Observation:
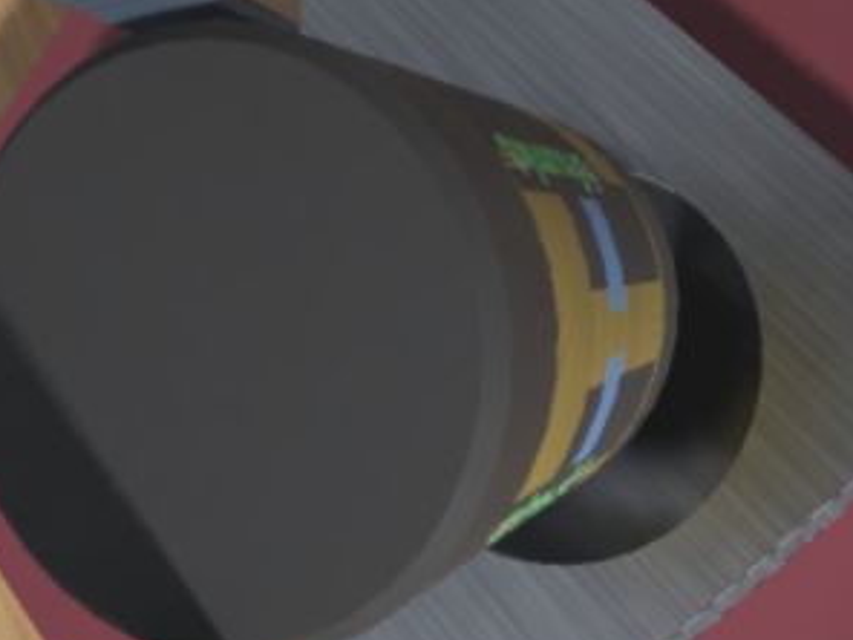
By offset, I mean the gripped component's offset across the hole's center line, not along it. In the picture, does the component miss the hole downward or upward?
It misses upward in the picture.

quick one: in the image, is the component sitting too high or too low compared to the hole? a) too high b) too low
a

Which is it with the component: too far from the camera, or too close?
Too far from the camera, 10 mm.

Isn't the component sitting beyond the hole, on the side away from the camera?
Yes

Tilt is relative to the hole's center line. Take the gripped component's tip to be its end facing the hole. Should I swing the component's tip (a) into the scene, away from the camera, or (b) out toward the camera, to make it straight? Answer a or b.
b

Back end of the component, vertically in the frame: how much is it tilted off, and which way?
6.7°, down

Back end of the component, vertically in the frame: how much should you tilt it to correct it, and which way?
6.7°, up

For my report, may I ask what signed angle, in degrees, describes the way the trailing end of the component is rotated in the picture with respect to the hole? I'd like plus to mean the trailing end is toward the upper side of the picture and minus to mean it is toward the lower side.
-6.7°
